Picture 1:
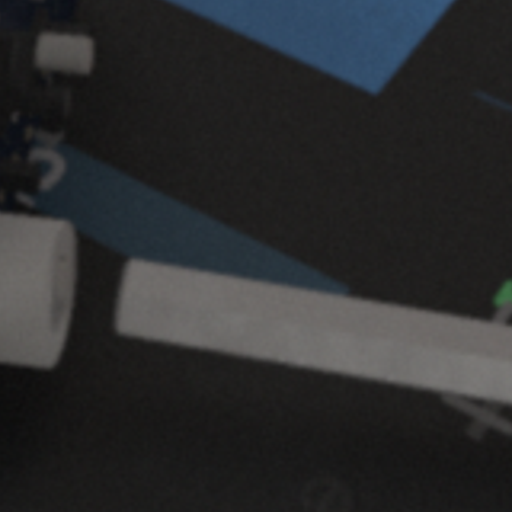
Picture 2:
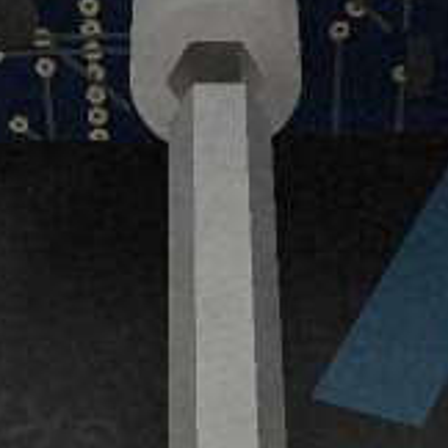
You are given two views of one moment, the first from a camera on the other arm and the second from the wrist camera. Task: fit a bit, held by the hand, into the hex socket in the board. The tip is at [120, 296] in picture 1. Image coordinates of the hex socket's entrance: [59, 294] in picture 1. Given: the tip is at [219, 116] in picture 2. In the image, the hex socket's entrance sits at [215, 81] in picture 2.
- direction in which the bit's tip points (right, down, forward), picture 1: [-0.98, -0.17, 0.05]
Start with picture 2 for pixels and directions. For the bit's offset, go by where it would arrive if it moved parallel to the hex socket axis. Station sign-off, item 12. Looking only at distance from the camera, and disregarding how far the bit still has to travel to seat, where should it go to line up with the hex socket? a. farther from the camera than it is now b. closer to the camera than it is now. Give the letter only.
a
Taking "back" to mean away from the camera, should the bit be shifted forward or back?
back
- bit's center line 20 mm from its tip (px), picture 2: [223, 263]
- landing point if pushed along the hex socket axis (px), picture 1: [59, 289]
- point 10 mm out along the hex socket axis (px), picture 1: [145, 305]
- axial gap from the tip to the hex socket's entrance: 7 mm
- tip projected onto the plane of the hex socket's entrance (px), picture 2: [218, 74]
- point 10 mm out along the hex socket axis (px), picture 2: [216, 140]
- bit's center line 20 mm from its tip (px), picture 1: [296, 328]
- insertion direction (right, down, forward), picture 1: [-0.99, -0.12, 0.12]
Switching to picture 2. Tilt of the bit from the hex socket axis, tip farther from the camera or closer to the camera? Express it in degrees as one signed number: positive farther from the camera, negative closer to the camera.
-5
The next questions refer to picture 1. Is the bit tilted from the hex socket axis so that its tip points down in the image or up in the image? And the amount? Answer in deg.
3 degrees up
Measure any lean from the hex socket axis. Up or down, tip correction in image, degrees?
Down 3°
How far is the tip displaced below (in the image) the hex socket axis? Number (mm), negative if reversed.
-1
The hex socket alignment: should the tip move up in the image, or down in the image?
down
